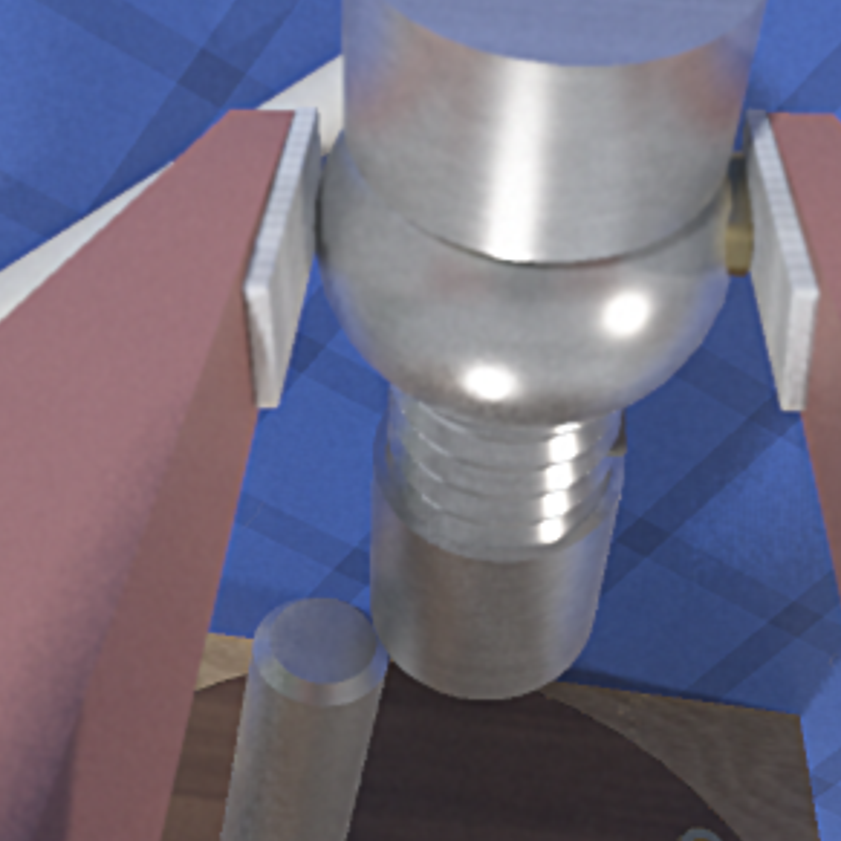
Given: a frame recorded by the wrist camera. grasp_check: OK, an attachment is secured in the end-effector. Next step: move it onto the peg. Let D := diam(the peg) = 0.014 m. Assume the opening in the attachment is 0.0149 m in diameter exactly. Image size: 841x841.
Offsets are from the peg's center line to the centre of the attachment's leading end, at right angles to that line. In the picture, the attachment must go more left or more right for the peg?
More left
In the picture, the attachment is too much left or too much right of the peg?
Too much right
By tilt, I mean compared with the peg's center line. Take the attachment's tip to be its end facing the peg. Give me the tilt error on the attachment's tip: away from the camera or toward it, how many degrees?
Away from the camera, 11°
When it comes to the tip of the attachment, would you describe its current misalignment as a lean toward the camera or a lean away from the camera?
Away
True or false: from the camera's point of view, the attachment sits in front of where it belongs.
False
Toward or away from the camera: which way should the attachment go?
Toward the camera
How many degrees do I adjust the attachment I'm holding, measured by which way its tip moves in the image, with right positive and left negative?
-6°
